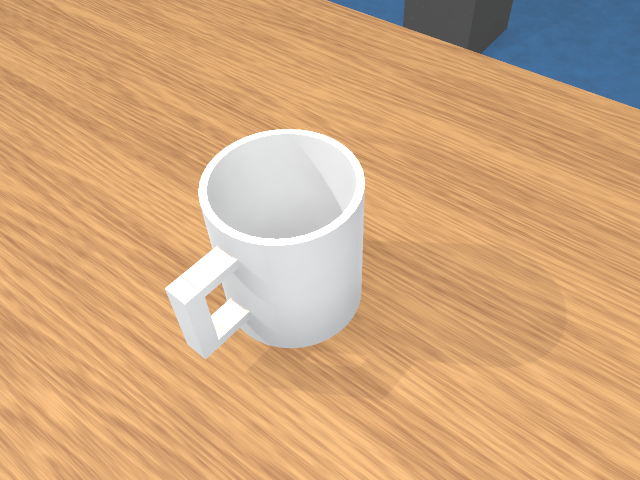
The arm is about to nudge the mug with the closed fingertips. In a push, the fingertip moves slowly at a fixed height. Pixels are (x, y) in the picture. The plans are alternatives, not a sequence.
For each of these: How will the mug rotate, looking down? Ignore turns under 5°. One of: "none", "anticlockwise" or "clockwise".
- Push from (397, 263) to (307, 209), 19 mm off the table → anticlockwise
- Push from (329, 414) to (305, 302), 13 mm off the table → anticlockwise
